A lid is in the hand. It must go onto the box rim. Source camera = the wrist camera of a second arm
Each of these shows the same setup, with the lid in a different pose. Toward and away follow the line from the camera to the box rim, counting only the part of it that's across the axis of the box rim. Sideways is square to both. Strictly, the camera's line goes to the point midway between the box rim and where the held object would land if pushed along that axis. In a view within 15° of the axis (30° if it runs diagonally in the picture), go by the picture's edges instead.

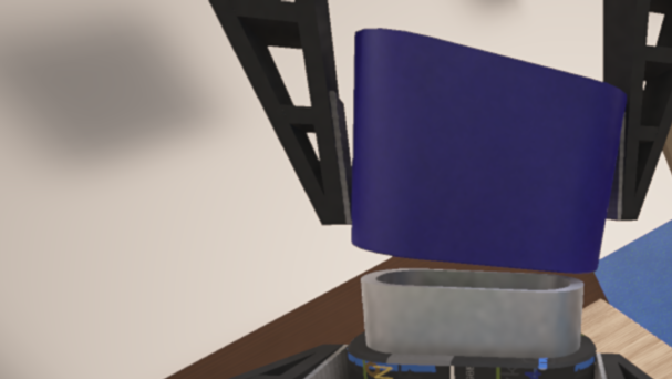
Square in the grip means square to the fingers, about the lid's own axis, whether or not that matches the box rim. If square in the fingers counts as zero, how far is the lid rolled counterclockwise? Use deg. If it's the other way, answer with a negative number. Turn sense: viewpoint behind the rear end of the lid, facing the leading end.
0

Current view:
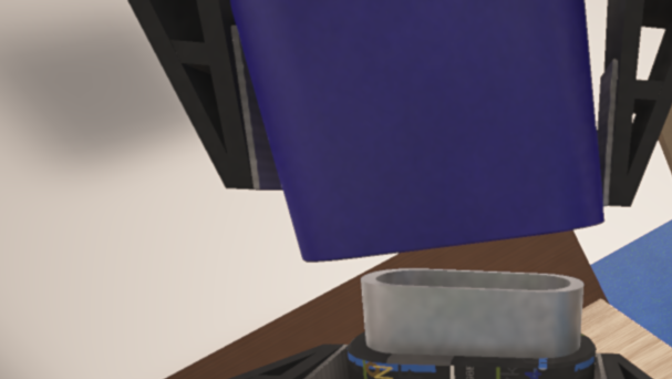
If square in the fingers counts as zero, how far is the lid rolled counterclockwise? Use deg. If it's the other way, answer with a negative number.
0

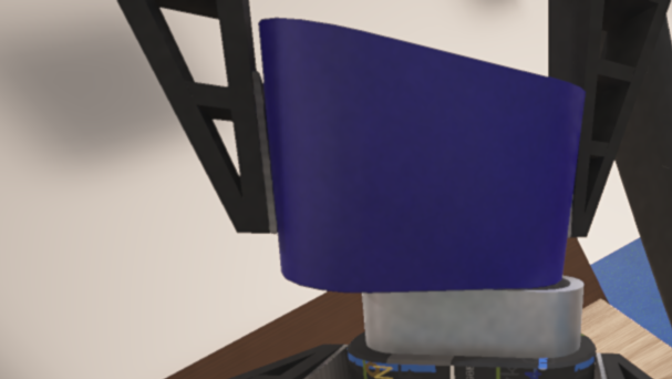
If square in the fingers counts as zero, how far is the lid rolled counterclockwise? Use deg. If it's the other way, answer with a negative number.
0

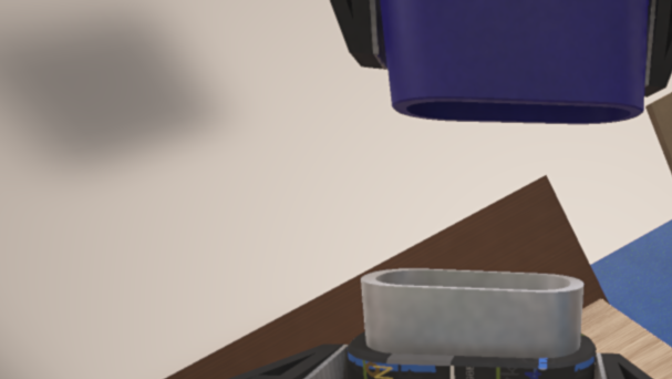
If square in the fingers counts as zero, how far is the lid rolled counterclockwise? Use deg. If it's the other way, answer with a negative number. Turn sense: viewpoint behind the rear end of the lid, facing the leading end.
0

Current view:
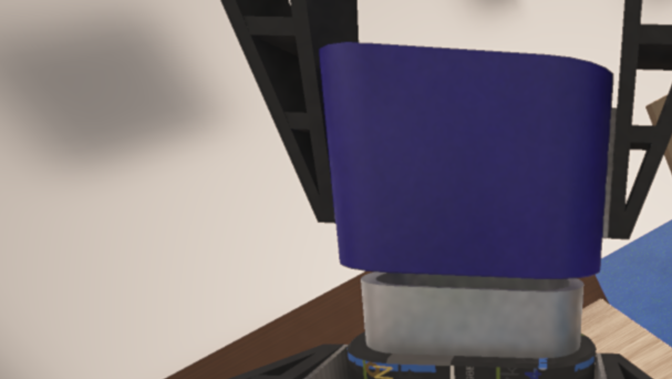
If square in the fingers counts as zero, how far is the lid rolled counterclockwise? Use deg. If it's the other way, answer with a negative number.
7

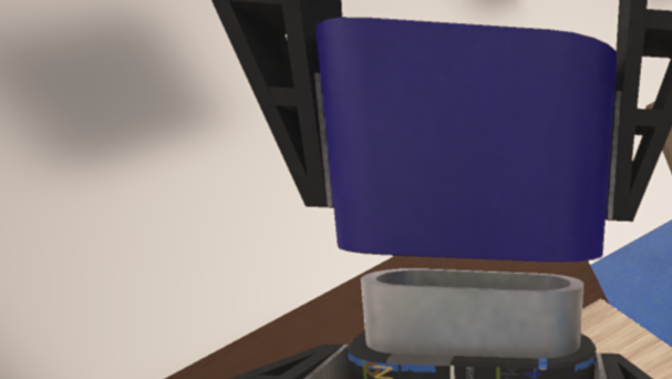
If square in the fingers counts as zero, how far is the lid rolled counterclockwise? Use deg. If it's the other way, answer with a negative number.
0

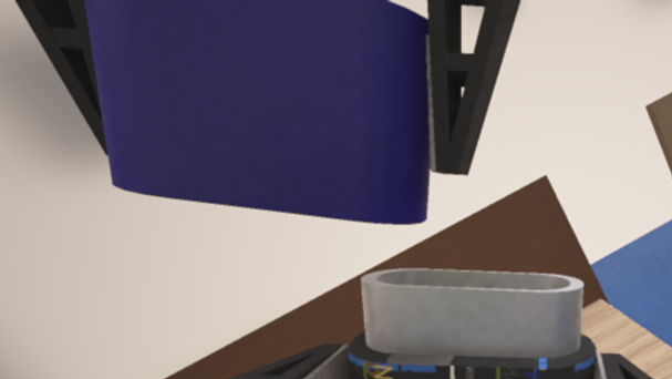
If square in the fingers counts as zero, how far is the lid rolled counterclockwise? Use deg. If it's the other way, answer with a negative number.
13

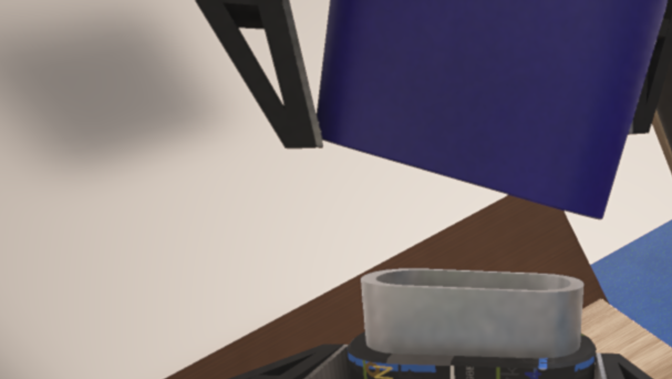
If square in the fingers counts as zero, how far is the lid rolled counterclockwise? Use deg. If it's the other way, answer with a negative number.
-27
